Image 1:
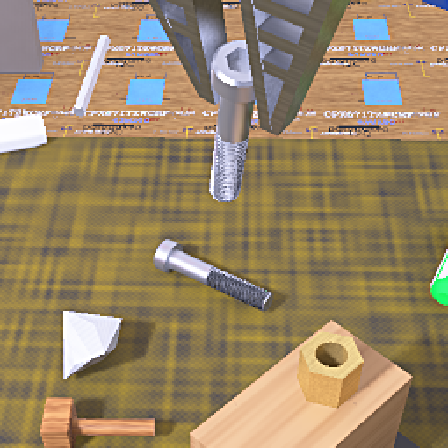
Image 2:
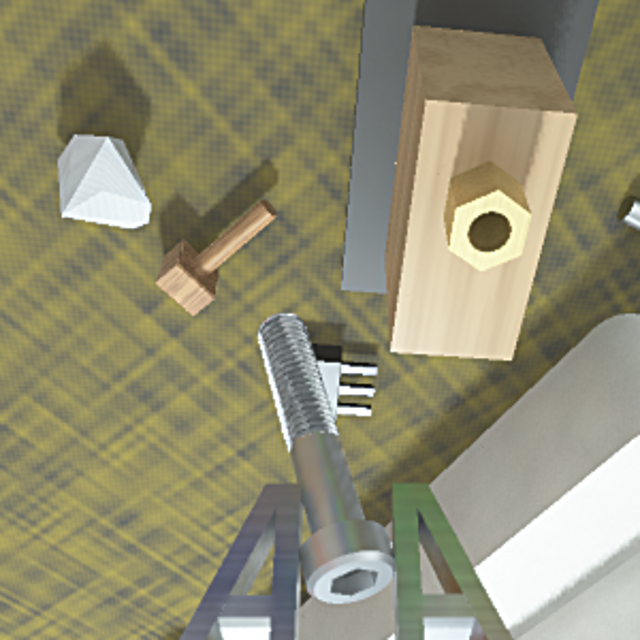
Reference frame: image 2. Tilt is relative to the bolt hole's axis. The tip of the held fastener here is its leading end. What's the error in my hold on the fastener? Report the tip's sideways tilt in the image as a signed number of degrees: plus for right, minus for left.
-12.7°
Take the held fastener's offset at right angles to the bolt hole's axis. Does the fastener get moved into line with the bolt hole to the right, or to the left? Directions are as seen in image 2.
right
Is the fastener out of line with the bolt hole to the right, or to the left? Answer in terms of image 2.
left
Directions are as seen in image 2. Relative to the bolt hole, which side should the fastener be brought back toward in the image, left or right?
Right
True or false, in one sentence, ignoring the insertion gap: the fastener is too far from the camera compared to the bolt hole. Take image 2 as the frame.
False, it is not too far from the camera.
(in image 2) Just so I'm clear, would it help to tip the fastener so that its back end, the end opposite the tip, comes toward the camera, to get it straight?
Yes
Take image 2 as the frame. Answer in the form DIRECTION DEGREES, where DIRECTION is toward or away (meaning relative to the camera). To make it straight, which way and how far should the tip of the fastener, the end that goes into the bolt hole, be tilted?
away 11.5
